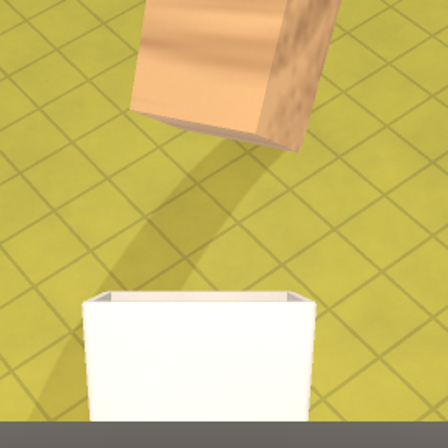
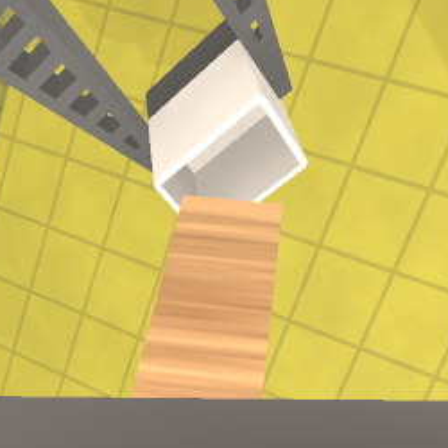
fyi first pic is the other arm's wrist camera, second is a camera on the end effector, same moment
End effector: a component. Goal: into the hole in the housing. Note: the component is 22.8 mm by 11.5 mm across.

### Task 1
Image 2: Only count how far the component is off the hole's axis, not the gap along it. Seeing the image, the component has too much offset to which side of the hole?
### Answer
The left

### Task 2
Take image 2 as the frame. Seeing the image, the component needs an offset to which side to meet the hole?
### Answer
The right

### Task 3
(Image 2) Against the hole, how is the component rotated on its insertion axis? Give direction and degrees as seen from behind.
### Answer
Clockwise 39°

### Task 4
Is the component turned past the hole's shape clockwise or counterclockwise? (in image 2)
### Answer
clockwise

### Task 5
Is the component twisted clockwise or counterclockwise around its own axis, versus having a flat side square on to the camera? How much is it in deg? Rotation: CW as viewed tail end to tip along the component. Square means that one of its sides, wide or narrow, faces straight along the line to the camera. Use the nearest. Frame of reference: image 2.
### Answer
5° counterclockwise

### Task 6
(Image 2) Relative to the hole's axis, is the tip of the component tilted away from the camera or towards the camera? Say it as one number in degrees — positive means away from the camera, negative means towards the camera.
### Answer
-1

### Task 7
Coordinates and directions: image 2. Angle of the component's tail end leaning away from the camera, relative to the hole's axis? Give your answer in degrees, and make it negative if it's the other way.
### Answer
1
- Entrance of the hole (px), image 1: (199, 296)
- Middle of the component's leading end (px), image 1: (213, 131)
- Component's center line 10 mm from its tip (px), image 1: (231, 46)
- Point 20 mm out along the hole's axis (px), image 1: (199, 152)
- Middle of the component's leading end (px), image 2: (231, 221)
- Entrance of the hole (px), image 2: (230, 174)
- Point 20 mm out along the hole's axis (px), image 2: (240, 215)
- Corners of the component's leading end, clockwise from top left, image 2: (183, 195), (283, 203), (276, 246), (183, 238)
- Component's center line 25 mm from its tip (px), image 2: (218, 292)
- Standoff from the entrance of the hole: 22 mm
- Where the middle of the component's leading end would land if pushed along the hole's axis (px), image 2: (220, 175)
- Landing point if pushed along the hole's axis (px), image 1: (212, 297)

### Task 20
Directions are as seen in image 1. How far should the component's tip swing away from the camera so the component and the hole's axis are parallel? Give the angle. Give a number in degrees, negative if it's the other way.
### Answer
-4

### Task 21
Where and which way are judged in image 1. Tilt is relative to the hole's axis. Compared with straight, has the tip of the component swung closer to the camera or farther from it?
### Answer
farther
